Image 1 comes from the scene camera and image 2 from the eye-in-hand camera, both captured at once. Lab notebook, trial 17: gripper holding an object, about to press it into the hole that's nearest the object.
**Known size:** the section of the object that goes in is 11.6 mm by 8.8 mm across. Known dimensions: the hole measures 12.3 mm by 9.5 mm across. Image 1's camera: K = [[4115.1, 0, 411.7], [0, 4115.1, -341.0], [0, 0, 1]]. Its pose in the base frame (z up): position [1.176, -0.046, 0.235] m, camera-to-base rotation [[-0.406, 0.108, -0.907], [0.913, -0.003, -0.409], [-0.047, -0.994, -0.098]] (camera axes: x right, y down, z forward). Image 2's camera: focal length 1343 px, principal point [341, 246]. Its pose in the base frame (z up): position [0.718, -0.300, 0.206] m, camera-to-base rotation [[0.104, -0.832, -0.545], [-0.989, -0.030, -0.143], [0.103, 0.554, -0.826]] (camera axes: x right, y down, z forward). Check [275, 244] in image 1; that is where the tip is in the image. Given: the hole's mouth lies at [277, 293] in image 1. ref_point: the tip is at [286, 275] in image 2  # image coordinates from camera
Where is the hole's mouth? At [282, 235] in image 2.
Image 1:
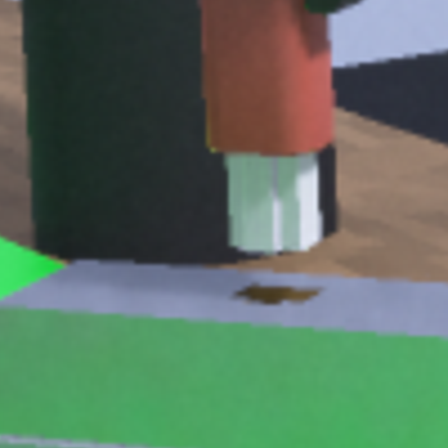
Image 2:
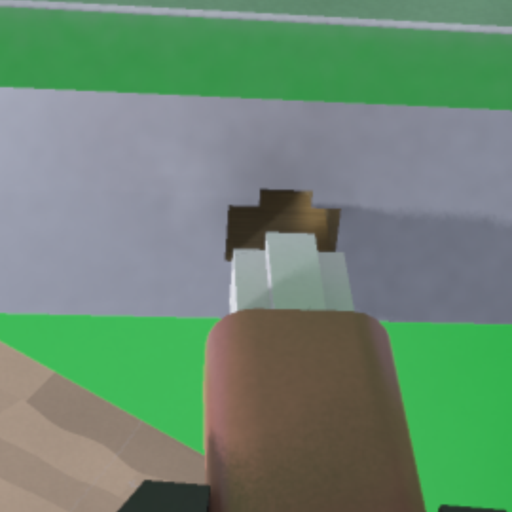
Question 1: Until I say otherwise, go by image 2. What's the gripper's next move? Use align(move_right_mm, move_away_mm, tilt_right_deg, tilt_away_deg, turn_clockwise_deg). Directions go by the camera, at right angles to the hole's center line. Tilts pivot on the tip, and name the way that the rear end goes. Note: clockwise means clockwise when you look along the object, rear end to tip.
align(0.1, -0.2, 0, 0, 0)
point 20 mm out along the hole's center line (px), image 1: [270, 161]
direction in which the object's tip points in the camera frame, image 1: [0.04, 0.99, 0.10]
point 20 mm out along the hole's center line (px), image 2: [295, 346]
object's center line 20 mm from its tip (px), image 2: [299, 397]
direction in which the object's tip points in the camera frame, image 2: [-0.10, -0.55, 0.83]
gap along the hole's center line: 7.4 mm
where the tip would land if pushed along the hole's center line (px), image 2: [281, 237]
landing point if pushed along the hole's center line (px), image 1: [278, 293]
